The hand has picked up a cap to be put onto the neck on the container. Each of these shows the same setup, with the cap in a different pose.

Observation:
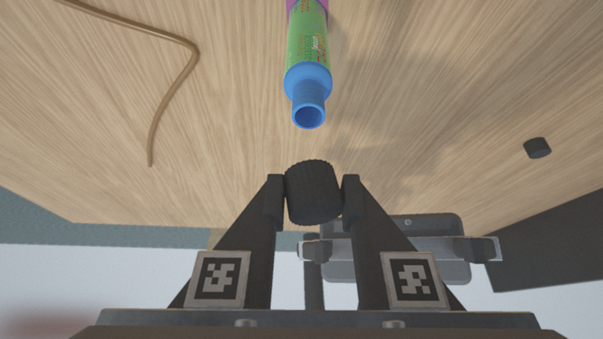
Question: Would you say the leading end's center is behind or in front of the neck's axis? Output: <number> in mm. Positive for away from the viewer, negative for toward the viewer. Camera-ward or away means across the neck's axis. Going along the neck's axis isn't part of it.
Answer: 8.4
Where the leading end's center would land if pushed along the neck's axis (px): (307, 130)

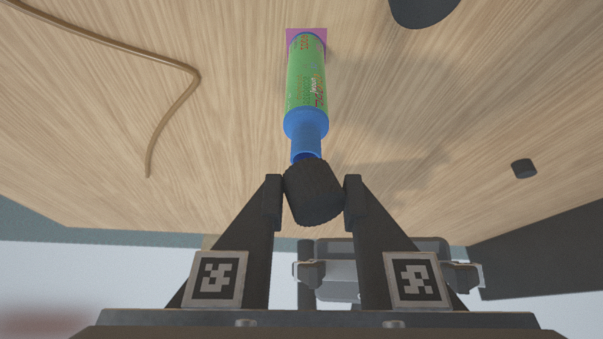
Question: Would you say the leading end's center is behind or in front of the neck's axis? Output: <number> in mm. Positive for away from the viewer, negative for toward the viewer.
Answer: -10.2
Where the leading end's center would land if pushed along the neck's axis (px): (305, 147)

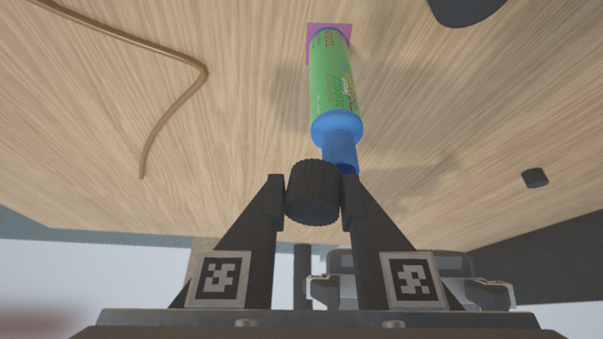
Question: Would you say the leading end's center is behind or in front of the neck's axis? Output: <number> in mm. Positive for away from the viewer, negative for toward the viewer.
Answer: -1.9
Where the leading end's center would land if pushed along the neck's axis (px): (316, 171)

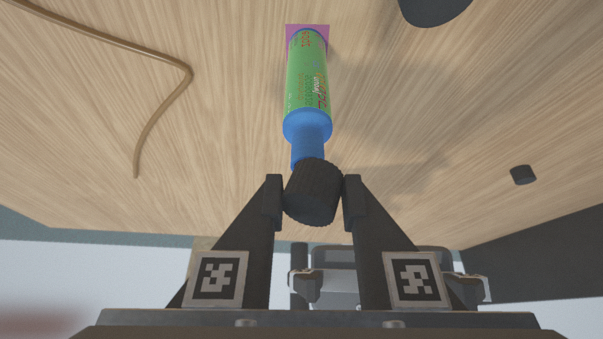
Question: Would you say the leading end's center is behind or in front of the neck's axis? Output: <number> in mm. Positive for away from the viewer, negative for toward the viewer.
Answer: -3.0
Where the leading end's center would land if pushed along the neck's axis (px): (318, 163)

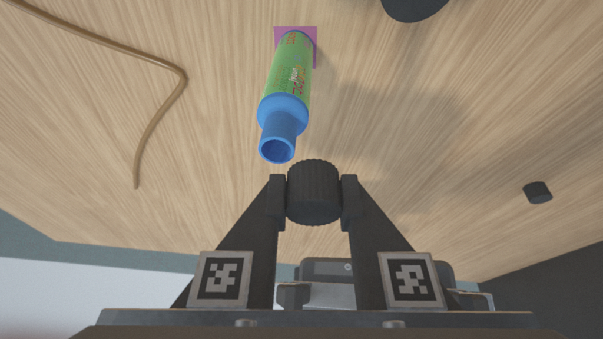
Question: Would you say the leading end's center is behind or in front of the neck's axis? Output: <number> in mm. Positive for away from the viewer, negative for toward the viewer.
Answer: 5.3
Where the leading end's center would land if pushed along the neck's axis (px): (313, 164)

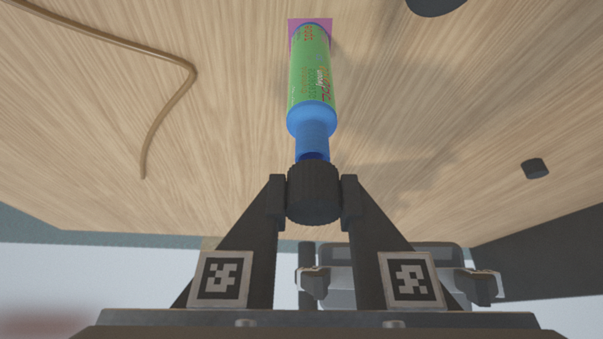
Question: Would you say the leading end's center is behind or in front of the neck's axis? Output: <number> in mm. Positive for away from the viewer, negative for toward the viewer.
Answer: 0.0
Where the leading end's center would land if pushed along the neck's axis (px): (312, 161)

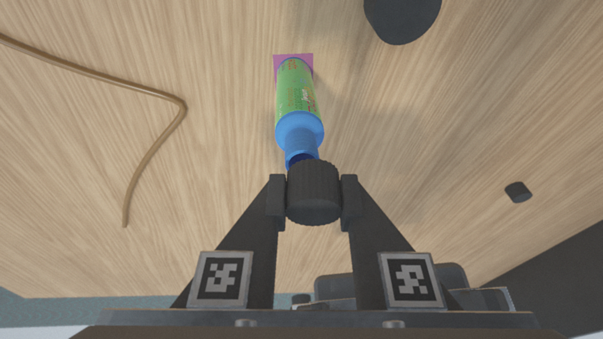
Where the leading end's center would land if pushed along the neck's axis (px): (311, 164)
